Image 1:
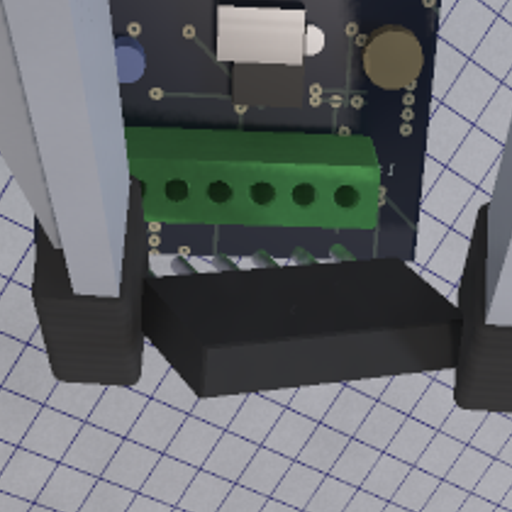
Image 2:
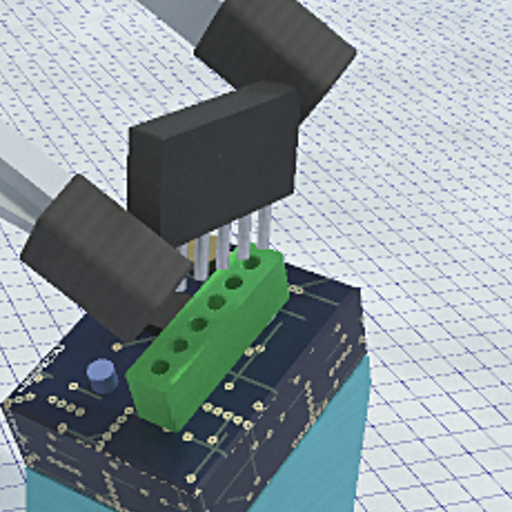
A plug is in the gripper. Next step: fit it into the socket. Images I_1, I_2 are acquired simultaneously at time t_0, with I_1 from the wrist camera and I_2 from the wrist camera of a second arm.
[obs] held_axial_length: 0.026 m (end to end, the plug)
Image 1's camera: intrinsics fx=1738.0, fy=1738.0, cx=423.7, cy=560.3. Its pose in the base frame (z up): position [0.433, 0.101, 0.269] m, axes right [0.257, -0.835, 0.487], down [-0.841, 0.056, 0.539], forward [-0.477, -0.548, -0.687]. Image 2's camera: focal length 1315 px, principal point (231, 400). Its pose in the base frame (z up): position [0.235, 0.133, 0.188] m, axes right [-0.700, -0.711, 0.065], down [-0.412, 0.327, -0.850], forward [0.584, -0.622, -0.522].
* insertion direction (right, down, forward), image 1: [-0.14, -0.58, 0.80]
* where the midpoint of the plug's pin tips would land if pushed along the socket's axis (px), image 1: (235, 220)

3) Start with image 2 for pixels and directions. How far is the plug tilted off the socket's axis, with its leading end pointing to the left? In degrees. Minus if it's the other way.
14

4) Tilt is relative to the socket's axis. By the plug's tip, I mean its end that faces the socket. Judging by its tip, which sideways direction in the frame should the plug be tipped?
Right
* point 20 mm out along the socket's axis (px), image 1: (250, 267)
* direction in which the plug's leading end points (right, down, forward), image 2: [-0.05, 0.85, 0.52]
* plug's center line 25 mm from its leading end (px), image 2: (219, 111)

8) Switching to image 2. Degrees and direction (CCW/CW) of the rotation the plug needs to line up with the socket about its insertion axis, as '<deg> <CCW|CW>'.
4 CCW

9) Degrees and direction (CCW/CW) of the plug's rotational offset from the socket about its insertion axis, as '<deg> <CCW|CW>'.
4 CW

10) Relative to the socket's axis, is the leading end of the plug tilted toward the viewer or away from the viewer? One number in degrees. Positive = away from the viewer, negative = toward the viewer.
-16

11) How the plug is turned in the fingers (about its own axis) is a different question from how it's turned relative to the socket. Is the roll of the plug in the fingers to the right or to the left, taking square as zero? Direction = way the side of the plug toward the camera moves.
left
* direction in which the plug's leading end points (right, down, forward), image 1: [-0.48, -0.53, 0.70]
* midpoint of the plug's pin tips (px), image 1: (239, 259)

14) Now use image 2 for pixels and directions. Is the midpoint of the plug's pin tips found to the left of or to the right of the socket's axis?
right

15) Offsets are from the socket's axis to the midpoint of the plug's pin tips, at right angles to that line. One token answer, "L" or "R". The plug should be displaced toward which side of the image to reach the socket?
L

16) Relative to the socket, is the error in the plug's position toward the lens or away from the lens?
Toward the lens

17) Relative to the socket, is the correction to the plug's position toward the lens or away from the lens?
Away from the lens
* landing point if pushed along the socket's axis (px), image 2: (222, 321)
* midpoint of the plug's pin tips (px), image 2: (211, 272)
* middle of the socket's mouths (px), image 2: (206, 312)
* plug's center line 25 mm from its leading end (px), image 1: (336, 354)
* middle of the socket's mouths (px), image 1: (240, 193)
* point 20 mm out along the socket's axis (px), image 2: (184, 217)
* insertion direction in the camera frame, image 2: [0.15, 0.65, 0.75]
